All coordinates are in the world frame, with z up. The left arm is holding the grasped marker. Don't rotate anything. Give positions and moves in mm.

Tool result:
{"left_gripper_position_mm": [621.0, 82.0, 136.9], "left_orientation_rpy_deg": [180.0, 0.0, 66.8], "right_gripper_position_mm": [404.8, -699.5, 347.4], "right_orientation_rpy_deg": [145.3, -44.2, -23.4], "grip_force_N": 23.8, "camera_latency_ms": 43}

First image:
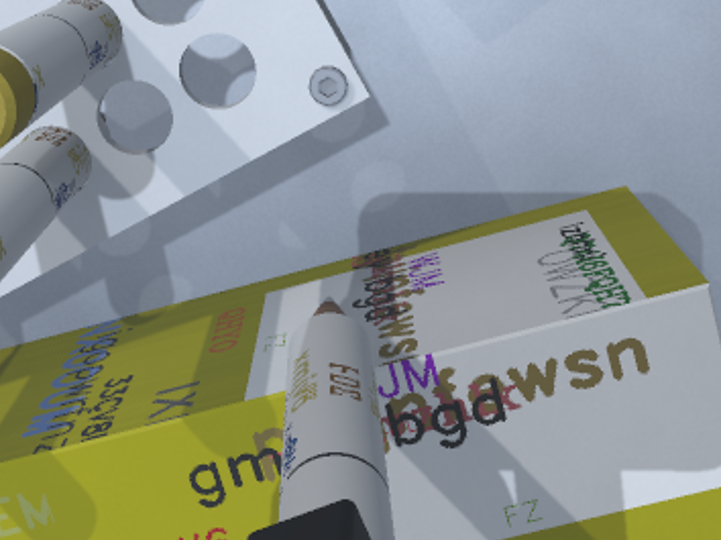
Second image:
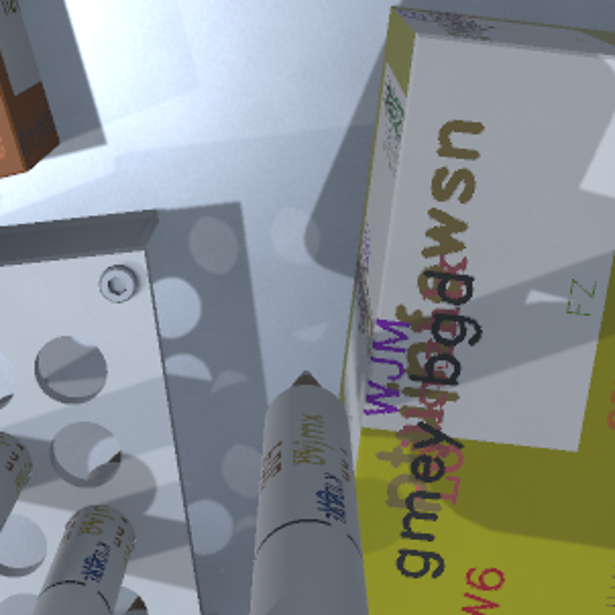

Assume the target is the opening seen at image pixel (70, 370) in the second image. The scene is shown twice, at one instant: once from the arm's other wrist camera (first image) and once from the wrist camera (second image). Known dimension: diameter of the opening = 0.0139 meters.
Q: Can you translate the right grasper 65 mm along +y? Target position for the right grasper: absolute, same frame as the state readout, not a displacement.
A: [404.8, -634.5, 347.4]

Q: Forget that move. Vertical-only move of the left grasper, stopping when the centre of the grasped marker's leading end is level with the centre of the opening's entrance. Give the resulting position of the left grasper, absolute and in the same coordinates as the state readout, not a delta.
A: [621.0, 82.0, 128.0]
